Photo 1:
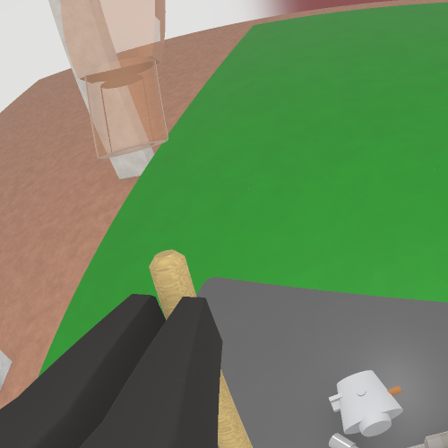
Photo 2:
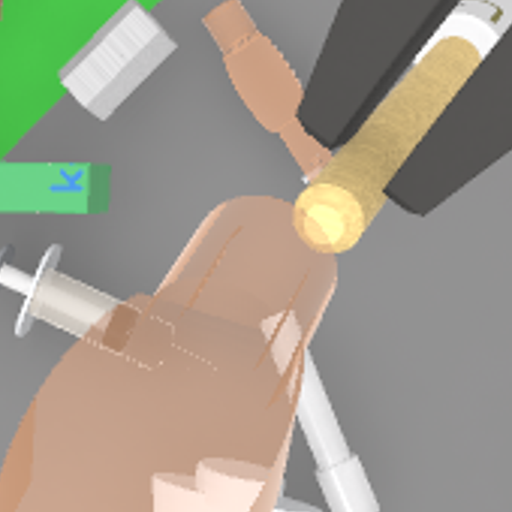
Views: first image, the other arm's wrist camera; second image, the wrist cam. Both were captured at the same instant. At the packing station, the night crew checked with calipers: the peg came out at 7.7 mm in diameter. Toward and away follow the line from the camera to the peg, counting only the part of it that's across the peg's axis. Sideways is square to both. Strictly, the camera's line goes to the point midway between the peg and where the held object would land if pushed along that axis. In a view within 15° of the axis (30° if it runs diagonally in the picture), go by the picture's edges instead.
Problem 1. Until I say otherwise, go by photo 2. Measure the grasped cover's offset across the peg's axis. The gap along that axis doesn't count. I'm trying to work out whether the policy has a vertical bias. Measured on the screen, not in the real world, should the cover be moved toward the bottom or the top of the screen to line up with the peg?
Bottom
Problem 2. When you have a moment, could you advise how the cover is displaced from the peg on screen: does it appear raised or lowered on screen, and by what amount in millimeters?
Raised, 5 mm
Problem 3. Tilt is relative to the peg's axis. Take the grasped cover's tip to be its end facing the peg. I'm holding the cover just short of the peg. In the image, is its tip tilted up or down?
Up
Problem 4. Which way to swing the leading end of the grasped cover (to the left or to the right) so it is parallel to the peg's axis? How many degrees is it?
0°
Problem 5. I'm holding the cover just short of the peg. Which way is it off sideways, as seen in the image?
Right.
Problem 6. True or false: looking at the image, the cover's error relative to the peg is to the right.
True
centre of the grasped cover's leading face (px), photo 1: (133, 149)
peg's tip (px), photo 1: (164, 253)
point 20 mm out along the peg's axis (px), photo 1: (140, 151)
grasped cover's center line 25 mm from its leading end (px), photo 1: (114, 14)
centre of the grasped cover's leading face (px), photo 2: (266, 261)
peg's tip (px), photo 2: (323, 225)
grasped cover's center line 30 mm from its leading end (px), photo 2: (150, 468)
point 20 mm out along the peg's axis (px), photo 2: (260, 306)
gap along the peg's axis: 21 mm
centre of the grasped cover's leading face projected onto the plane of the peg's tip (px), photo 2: (332, 180)
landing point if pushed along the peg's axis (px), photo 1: (160, 262)
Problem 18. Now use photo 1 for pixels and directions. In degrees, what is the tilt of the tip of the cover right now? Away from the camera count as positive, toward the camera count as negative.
-7°
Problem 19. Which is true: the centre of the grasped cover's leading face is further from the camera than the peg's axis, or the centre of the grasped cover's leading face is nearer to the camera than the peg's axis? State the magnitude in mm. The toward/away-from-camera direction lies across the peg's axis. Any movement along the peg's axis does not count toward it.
nearer, 5 mm
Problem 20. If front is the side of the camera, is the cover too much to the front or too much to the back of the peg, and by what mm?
Too much to the front, 5 mm.
